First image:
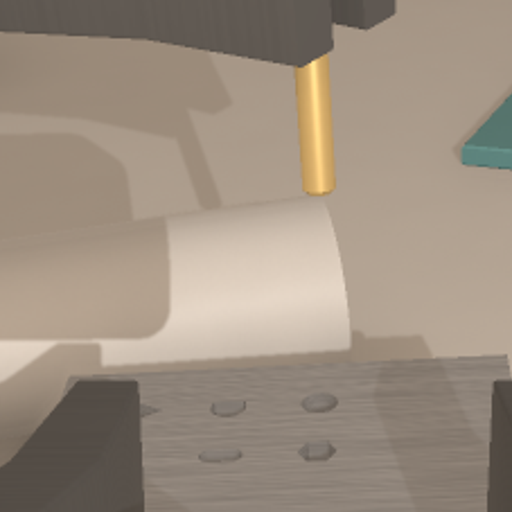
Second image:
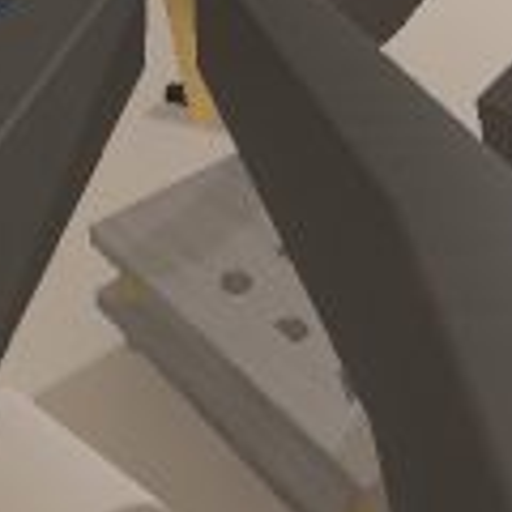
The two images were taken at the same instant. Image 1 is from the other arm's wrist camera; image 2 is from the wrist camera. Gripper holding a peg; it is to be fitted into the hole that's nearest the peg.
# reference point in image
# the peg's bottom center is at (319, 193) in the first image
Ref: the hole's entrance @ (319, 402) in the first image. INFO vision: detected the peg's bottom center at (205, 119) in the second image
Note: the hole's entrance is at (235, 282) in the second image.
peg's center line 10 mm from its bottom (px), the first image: (315, 123)
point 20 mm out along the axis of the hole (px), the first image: (309, 288)
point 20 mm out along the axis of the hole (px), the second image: (231, 188)
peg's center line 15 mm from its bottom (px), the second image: (189, 44)
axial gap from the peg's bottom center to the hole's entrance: 0.0337 m
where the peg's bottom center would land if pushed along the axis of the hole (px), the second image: (213, 282)
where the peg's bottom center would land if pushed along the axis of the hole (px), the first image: (334, 391)
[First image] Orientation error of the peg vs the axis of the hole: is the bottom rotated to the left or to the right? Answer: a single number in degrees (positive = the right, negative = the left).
-1
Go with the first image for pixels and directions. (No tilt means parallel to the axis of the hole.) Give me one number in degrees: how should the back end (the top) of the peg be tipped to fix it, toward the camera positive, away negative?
+9°
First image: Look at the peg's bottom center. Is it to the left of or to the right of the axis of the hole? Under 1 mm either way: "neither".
right
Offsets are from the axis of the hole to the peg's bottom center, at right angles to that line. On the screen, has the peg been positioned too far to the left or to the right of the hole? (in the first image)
It has been positioned too far to the right.
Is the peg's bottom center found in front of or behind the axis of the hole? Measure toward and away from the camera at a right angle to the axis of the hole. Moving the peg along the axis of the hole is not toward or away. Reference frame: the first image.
behind
